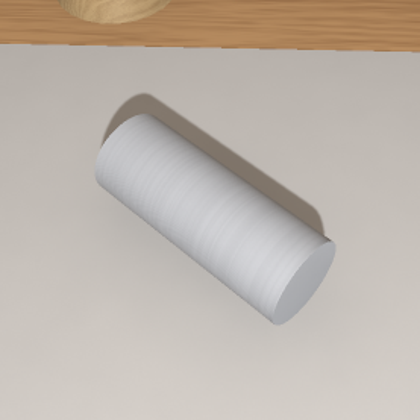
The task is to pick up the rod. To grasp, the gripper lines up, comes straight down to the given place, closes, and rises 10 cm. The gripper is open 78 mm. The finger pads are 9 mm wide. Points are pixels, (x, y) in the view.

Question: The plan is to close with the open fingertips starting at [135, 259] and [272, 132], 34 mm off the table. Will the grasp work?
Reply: No.
